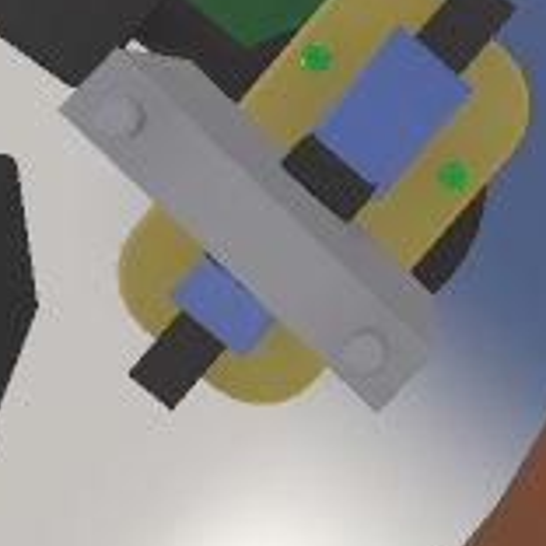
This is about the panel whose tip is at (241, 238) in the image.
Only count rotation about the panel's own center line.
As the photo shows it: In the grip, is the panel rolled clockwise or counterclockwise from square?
Clockwise
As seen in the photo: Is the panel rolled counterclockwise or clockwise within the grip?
Clockwise
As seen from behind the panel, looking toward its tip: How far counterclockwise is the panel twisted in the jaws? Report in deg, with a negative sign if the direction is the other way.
4
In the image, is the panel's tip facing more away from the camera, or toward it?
Toward
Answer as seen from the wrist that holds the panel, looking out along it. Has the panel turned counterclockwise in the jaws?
Yes
